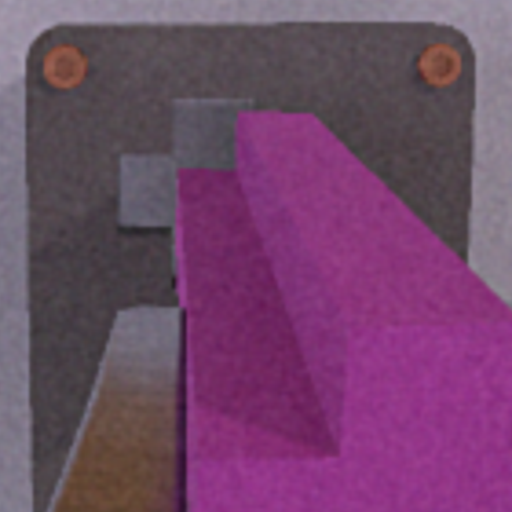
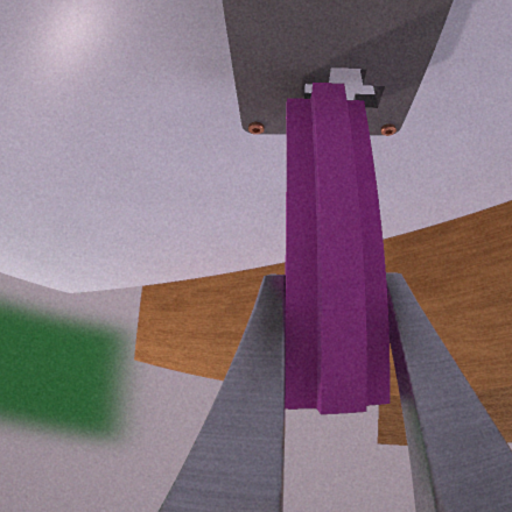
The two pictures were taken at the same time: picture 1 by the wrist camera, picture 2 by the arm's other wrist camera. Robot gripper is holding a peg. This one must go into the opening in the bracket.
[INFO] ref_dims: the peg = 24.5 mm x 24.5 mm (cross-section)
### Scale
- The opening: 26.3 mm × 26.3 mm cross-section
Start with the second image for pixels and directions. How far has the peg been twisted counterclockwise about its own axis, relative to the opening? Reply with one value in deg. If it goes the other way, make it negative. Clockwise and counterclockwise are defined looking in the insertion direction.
-0.9
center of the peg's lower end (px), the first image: (270, 205)
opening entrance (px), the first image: (215, 196)
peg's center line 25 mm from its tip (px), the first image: (293, 254)
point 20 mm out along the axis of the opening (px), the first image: (223, 231)
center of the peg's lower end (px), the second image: (324, 108)
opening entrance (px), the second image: (343, 96)
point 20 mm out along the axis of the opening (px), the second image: (350, 146)
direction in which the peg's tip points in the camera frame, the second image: [0.04, -0.87, 0.50]
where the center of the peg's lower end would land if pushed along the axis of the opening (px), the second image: (323, 95)
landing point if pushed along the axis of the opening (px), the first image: (266, 196)
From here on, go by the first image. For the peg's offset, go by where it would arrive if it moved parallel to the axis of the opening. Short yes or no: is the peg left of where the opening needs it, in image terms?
No
